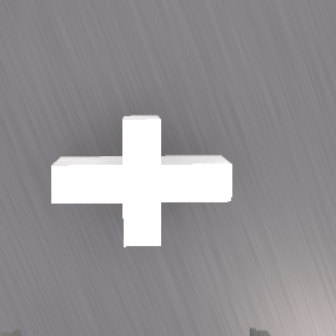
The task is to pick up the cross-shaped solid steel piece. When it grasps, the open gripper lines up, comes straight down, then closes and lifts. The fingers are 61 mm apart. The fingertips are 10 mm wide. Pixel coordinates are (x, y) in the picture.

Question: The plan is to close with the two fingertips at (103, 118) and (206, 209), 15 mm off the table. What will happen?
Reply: It's held firmly, and lifts cleanly.
